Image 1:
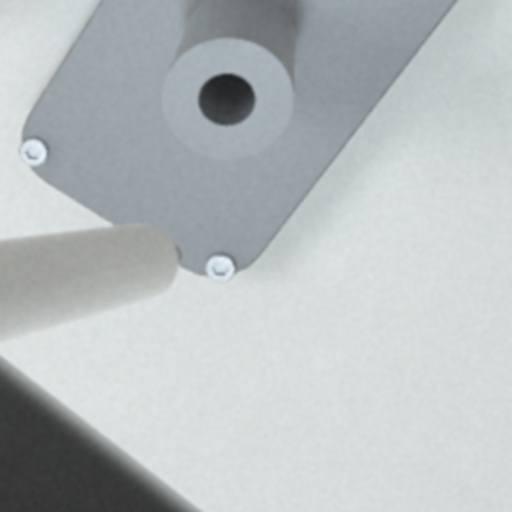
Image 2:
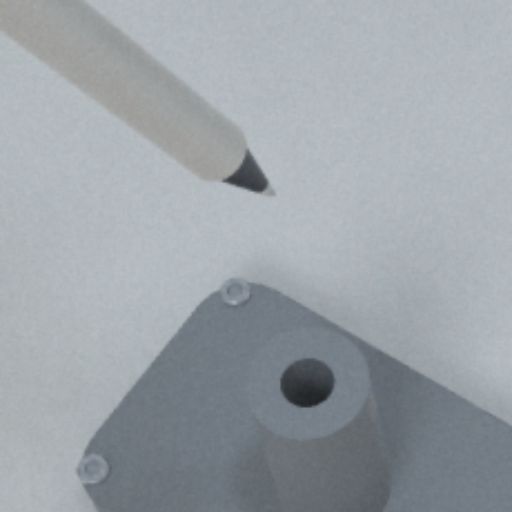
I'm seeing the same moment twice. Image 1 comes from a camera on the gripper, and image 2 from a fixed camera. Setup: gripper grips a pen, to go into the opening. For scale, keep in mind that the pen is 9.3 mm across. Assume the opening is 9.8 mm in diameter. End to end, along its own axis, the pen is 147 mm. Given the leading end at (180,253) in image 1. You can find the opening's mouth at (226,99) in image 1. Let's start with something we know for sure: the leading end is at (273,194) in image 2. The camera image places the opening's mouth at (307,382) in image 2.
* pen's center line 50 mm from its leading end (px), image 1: (50,279)
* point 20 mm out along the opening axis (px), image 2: (293,331)
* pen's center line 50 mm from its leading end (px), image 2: (106,64)
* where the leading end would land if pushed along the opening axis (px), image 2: (324,394)
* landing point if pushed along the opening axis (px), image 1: (212,116)
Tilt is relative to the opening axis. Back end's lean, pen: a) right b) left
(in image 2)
b
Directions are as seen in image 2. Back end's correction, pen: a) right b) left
a
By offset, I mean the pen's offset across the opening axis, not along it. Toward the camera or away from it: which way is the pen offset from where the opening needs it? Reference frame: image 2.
Toward
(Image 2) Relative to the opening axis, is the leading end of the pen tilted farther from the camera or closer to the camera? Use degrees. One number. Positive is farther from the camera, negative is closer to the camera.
+6
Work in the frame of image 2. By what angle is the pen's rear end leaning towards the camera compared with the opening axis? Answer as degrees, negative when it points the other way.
+6
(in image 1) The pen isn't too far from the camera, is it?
Yes, it is.
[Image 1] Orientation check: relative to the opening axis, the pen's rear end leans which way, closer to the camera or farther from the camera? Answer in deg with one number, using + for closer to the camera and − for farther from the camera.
+15
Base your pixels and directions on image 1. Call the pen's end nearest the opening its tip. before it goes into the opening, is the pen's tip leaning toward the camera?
no
